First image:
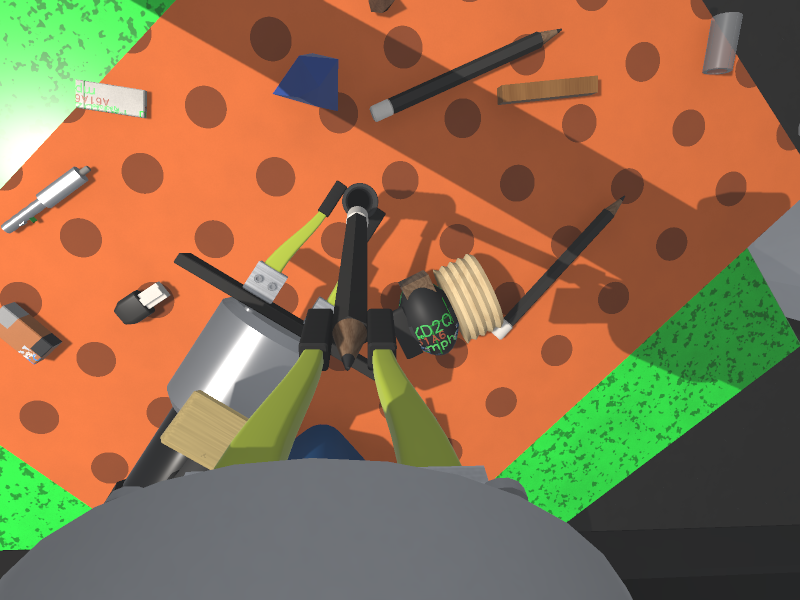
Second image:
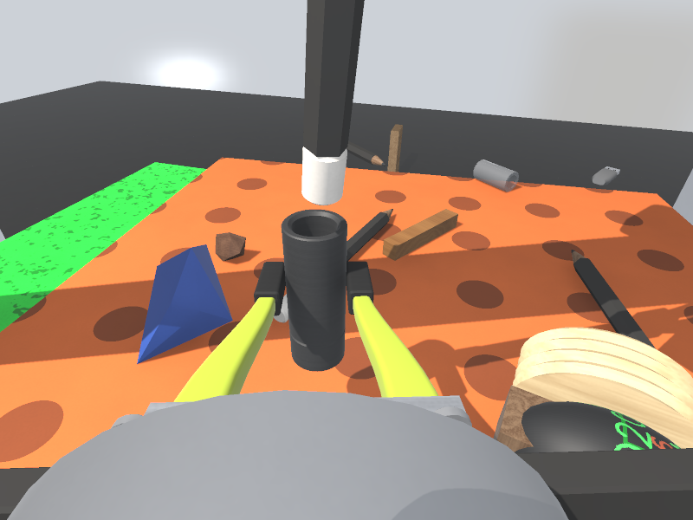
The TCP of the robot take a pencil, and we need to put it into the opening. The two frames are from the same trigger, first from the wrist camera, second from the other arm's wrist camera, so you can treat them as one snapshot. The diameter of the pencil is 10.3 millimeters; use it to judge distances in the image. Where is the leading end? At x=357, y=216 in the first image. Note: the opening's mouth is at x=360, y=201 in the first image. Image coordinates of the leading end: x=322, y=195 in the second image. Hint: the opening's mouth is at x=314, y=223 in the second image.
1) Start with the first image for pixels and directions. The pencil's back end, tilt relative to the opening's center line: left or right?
left
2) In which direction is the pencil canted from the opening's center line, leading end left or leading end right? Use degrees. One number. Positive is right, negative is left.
3
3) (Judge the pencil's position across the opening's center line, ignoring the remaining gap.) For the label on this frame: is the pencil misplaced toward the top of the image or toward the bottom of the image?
Bottom
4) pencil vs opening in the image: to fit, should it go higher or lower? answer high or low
high
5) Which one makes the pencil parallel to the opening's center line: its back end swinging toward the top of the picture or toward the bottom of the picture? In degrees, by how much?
up, 12°
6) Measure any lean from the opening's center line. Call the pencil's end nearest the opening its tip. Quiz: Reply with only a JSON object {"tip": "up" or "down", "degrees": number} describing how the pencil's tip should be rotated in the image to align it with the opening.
{"tip": "down", "degrees": 12}
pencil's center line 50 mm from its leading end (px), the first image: x=355, y=247
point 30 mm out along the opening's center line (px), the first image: x=362, y=202
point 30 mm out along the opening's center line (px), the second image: x=311, y=113
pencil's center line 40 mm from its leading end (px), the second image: x=334, y=17
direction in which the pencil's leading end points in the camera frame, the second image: [-0.10, 0.71, 0.70]
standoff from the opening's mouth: 11.5 mm
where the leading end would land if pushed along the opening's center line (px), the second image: x=322, y=235
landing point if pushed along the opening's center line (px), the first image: x=357, y=215
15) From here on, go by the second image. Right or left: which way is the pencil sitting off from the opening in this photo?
right
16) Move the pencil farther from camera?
Yes
